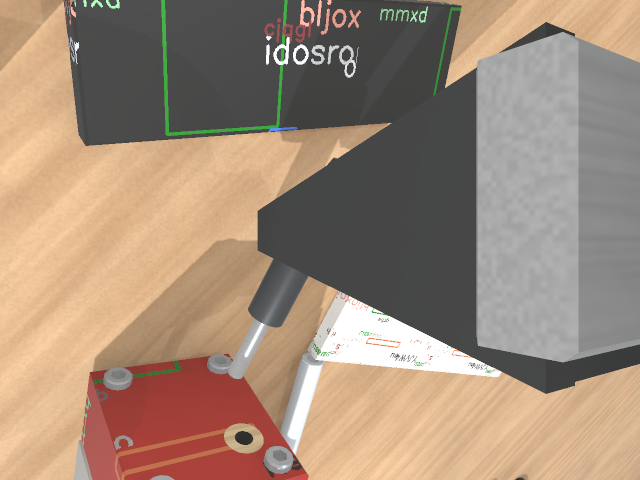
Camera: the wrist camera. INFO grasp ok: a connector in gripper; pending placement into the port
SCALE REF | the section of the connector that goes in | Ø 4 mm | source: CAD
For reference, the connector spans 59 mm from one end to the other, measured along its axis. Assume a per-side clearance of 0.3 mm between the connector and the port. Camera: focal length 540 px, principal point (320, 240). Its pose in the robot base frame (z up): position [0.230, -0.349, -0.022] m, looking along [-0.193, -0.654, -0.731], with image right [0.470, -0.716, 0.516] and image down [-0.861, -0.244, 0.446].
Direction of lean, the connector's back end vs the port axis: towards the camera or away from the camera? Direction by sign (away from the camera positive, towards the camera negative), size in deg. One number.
6
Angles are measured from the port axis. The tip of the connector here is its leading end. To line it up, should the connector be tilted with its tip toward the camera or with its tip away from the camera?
Tilt it 6° with its tip away from the camera.
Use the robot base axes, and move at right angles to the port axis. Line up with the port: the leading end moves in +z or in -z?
+z
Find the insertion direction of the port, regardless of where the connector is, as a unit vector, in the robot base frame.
[-0.96, -0.27, 0.00]
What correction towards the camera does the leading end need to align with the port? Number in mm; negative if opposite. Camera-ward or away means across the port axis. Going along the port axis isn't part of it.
9.6
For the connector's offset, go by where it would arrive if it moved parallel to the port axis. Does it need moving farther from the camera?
No.
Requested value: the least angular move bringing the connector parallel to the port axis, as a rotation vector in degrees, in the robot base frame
[0, 2, 14]
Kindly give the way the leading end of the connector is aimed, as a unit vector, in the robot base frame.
[-1.00, -0.04, -0.03]
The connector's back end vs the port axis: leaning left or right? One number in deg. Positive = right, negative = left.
12
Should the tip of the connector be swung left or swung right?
It should be swung right.
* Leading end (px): (234, 375)
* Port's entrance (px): (244, 438)
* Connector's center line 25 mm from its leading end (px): (278, 291)
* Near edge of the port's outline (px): (242, 444)
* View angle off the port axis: 47°
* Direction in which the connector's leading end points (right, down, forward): [-0.46, 0.86, 0.24]
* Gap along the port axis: 9.6 mm
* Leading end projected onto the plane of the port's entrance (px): (226, 405)
